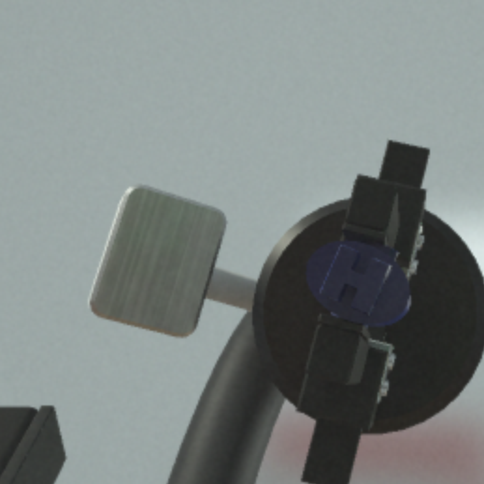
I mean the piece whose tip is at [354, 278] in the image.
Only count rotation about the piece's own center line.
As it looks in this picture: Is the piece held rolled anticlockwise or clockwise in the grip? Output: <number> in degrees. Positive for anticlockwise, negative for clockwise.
-10
